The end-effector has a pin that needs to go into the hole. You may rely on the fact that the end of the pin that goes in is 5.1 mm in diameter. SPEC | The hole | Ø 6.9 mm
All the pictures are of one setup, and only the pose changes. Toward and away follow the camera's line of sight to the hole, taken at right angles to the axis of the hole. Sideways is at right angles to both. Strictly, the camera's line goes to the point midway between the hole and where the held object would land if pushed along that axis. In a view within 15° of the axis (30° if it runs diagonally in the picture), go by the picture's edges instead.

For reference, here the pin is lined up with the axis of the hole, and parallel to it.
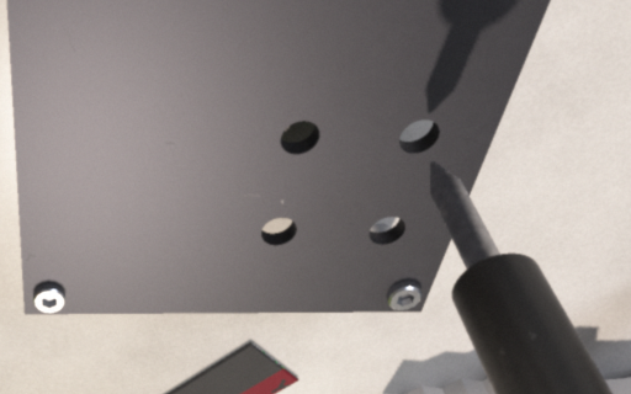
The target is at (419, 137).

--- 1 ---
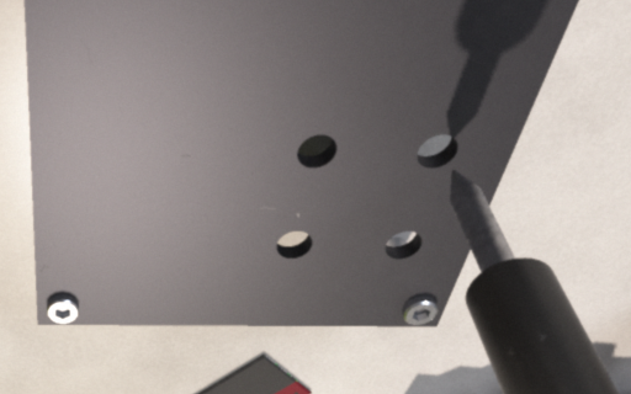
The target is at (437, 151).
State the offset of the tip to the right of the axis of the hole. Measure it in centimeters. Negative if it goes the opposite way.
0.09

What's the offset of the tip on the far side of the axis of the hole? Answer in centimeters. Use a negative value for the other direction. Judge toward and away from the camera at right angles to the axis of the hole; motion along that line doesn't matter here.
0.13

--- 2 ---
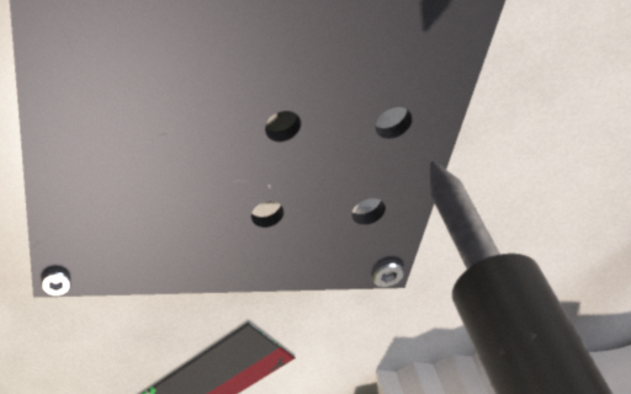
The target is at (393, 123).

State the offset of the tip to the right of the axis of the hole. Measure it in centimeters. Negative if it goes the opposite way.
0.28

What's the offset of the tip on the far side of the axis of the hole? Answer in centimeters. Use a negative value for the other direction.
-0.43

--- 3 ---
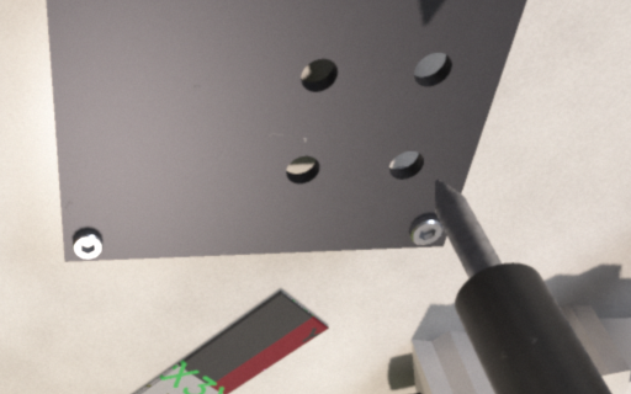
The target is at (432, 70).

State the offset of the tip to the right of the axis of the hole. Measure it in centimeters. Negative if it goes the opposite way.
-0.80

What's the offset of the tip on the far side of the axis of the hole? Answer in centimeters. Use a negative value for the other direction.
0.30

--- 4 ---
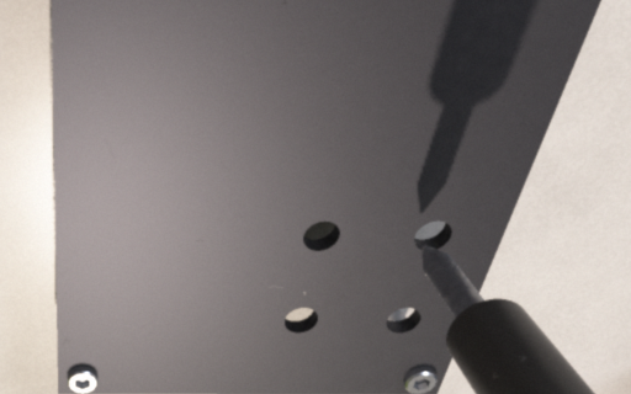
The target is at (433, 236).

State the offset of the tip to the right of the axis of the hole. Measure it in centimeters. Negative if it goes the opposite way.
-0.22

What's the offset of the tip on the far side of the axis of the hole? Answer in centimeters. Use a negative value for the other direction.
-0.38

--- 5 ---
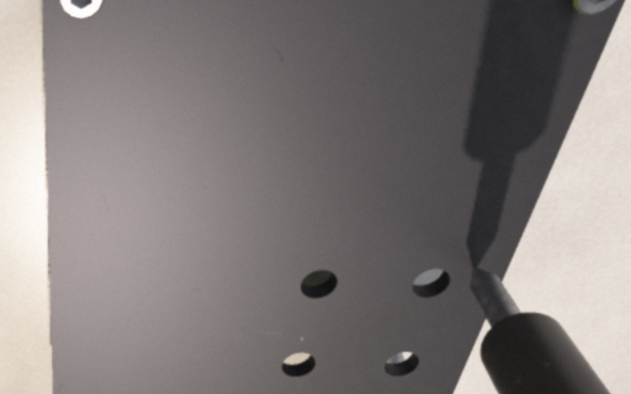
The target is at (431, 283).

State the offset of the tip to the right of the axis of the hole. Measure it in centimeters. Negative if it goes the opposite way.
0.78

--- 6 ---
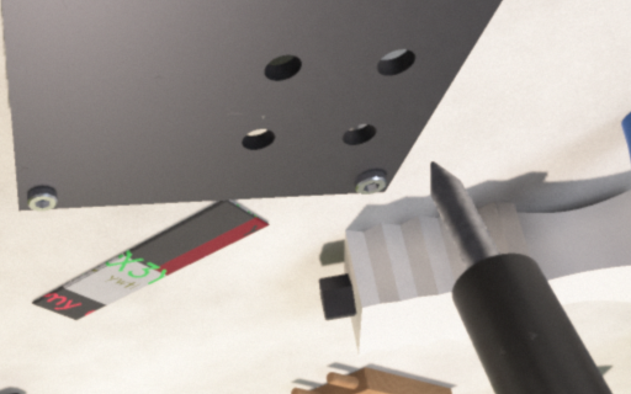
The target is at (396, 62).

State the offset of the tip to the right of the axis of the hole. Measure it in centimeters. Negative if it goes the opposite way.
0.14

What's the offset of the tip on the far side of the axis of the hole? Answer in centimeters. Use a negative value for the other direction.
-0.24

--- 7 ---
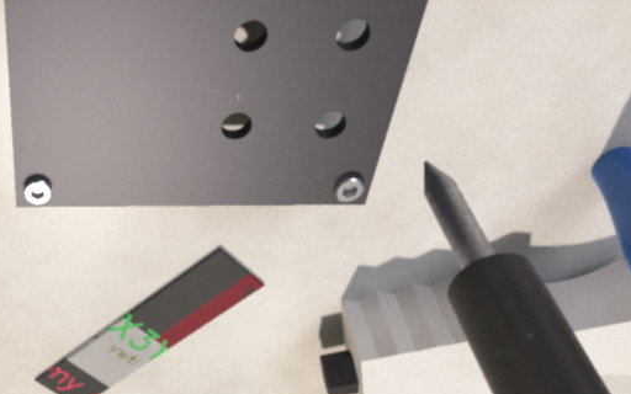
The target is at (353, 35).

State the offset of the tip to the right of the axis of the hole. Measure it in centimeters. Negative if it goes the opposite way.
0.14

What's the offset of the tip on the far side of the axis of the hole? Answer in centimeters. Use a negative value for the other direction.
0.13
